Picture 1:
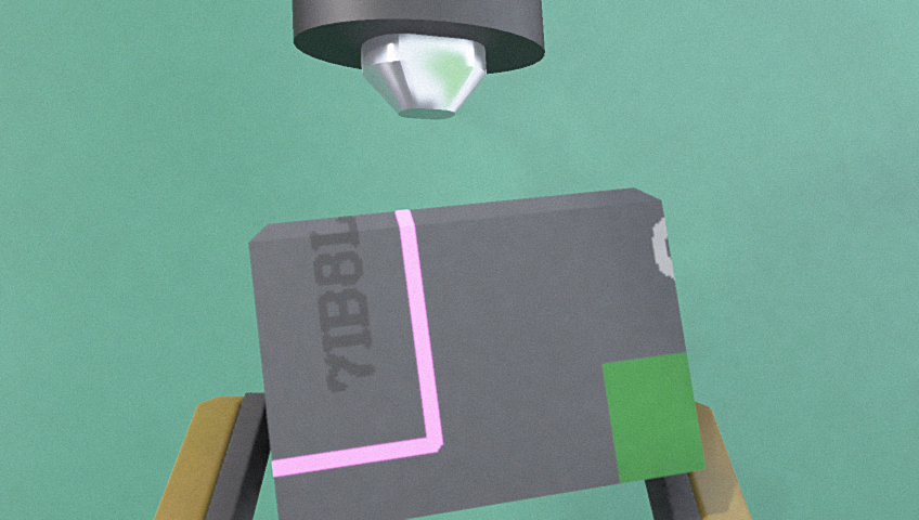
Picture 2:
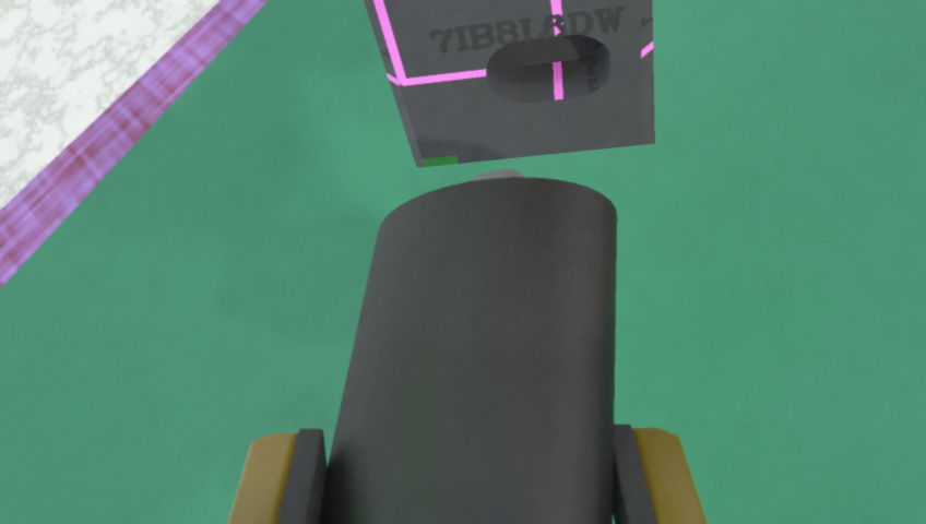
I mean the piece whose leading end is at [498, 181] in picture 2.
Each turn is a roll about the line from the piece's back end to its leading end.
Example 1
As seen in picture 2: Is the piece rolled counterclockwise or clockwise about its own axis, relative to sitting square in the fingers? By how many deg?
Counterclockwise, 21.0°
